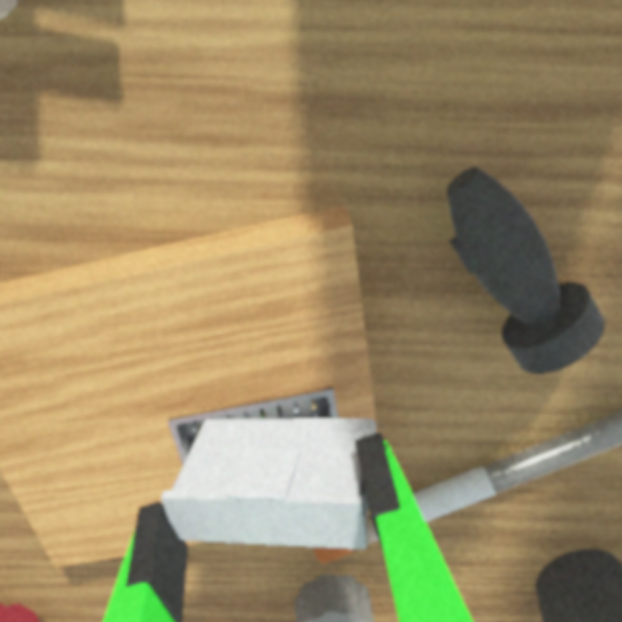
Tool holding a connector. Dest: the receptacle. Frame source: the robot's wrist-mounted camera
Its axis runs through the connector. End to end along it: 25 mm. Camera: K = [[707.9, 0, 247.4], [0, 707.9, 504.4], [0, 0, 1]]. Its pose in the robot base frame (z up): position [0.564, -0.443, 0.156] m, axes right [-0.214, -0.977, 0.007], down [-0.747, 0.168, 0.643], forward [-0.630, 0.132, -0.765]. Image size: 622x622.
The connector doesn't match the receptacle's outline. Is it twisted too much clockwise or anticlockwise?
clockwise
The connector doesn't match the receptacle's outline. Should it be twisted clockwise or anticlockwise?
anticlockwise
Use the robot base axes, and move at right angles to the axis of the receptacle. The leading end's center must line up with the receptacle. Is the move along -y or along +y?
+y
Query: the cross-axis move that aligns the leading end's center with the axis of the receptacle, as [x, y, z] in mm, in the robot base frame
[-7.8, 8.9, 0.0]
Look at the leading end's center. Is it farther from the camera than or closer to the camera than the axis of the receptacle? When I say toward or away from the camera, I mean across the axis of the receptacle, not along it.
Closer
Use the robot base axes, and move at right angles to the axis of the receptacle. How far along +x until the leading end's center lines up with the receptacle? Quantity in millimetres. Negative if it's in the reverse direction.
-8
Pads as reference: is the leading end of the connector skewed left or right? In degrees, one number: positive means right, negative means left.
15.2
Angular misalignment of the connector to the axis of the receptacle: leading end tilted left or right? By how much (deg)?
Right, 14.9°
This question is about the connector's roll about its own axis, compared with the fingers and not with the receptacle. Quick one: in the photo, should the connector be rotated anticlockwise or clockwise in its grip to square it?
It should be rotated anticlockwise in its grip.
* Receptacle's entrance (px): (255, 429)
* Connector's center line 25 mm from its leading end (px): (262, 521)
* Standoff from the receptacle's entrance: 18 mm
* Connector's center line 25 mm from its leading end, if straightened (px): (297, 516)
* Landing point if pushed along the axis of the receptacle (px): (285, 395)
